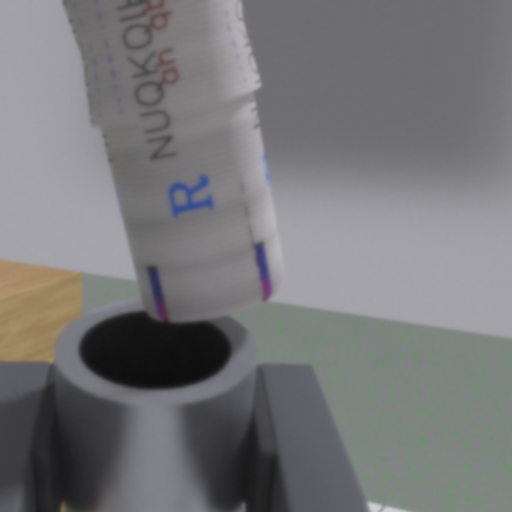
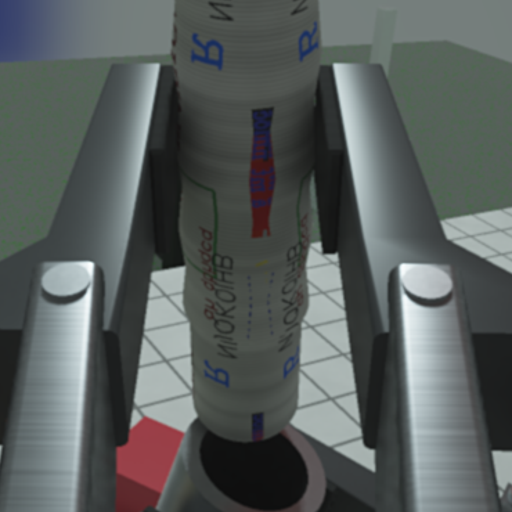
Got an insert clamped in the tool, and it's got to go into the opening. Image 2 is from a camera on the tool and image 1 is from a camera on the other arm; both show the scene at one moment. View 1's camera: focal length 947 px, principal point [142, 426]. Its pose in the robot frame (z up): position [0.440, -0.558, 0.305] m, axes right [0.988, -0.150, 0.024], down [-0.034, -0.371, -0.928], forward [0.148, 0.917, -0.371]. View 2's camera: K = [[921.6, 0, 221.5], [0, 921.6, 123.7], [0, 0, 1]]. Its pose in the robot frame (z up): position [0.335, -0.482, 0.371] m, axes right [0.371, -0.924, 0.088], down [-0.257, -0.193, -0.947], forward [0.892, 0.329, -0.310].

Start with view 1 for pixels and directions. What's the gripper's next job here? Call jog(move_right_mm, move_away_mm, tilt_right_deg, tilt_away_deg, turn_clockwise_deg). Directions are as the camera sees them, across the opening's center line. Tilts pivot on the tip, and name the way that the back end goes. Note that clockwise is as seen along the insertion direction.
jog(-7.3, -7.8, 14, -12, 0)
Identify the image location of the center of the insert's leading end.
[214, 296]
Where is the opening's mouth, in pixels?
[155, 347]
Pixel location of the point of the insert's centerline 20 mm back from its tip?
[181, 138]
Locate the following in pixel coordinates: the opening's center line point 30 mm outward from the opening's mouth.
[157, 101]
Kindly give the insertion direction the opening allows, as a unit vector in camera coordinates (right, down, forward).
[0.00, 0.81, 0.59]
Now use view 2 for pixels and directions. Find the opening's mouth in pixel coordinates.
[254, 462]
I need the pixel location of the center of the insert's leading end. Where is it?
[245, 401]
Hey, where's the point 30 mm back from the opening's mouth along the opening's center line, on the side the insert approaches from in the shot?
[314, 324]
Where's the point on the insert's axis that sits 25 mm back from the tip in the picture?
[245, 292]
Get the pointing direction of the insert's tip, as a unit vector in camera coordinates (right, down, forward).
[0.01, 0.85, 0.52]
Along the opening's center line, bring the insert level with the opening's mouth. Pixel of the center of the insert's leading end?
[240, 413]
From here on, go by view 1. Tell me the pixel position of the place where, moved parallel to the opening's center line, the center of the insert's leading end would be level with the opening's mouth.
[213, 317]
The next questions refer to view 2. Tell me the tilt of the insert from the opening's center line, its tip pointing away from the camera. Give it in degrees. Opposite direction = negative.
10
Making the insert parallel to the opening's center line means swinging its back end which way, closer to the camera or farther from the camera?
farther
